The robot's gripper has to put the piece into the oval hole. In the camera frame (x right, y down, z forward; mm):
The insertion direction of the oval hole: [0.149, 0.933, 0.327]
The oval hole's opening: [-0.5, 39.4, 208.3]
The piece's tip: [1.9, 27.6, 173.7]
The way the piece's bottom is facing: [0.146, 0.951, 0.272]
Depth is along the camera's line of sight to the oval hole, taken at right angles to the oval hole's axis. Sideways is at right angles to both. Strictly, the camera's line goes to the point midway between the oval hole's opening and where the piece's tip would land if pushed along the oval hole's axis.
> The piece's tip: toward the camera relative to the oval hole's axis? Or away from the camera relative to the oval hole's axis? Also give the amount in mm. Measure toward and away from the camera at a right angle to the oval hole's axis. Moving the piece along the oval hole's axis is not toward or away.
Toward, 29 mm
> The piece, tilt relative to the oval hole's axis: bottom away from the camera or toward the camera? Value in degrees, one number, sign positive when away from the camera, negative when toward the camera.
-3
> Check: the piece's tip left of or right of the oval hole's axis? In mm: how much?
Right, 3 mm
